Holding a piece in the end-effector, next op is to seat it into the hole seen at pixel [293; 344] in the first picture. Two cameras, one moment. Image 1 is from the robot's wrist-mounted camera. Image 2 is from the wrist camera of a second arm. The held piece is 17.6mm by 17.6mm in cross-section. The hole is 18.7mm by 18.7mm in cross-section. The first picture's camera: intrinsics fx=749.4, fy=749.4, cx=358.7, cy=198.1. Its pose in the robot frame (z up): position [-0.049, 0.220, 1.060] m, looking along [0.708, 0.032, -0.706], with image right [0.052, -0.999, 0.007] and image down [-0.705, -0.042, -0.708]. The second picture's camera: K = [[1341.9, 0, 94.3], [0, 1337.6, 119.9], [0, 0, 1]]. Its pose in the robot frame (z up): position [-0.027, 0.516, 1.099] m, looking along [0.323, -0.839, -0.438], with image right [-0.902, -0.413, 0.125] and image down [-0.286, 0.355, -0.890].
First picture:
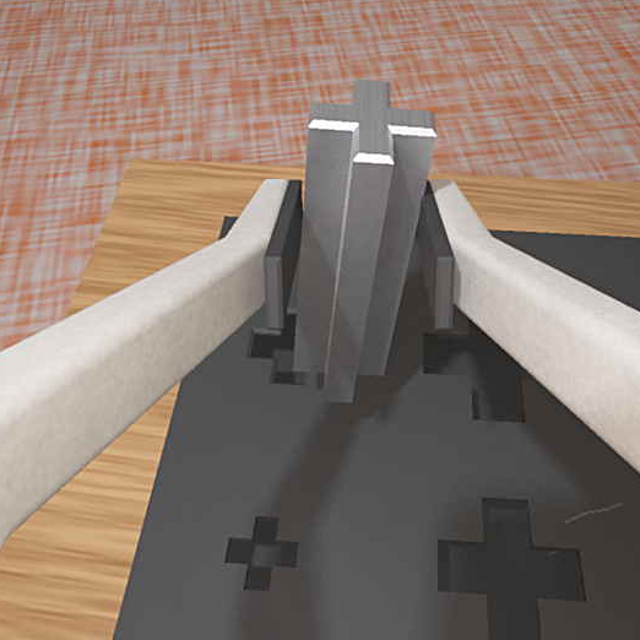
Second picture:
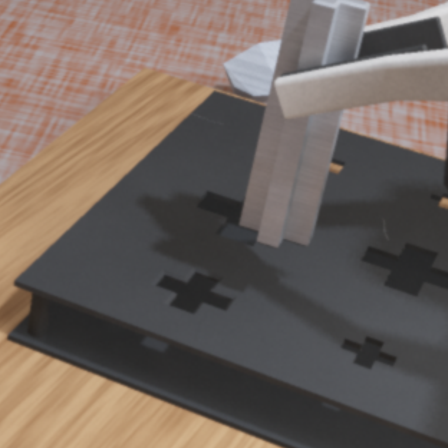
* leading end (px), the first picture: [338, 363]
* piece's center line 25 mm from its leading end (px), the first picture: [349, 285]
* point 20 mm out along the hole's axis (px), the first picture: [287, 289]
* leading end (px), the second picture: [275, 233]
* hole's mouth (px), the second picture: [194, 289]
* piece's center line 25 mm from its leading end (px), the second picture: [296, 142]
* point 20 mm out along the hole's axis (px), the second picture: [207, 221]
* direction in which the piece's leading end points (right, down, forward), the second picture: [-0.16, 0.92, 0.36]
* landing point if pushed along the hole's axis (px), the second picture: [263, 287]
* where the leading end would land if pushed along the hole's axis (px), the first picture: [339, 405]

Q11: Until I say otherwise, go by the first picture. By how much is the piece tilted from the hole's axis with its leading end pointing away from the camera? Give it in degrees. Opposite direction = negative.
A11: +1

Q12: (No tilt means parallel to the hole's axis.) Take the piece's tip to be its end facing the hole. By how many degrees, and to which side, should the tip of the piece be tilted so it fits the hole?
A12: 5° to the right

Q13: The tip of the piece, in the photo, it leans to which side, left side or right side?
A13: left

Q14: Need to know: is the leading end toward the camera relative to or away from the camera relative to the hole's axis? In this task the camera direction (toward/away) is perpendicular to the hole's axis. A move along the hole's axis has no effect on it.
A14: toward

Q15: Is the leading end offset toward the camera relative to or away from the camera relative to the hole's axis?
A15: toward

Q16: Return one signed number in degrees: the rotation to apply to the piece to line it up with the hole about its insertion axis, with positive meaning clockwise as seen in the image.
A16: 4

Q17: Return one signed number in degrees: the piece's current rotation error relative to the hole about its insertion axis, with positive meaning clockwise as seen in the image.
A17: -4

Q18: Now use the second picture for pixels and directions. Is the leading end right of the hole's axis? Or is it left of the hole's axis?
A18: right

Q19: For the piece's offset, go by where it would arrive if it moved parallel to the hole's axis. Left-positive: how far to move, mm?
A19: 17 mm
